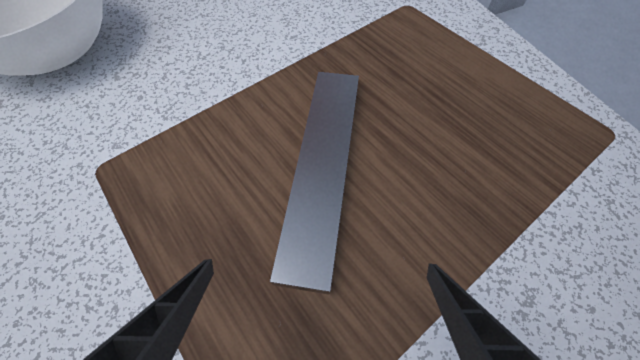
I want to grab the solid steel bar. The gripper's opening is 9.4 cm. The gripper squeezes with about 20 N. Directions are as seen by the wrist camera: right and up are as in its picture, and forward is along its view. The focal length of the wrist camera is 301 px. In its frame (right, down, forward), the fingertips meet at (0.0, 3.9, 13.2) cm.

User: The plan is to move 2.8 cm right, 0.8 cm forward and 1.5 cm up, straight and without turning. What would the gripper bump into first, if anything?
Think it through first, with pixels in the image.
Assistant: Path of the gripper's tip: (319, 268) to (379, 232)
Height above the table: 9.9 cm to 9.9 cm
Nothing is in the way.
Answer: Nothing

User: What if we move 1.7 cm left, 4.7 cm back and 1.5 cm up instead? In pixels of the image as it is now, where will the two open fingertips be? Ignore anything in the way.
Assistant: (95, 258) and (426, 265)

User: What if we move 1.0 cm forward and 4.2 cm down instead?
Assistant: (220, 349) and (419, 354)

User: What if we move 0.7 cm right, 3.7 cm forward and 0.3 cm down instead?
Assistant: (249, 253) and (416, 256)

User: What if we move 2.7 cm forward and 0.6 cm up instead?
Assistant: (231, 239) and (408, 243)
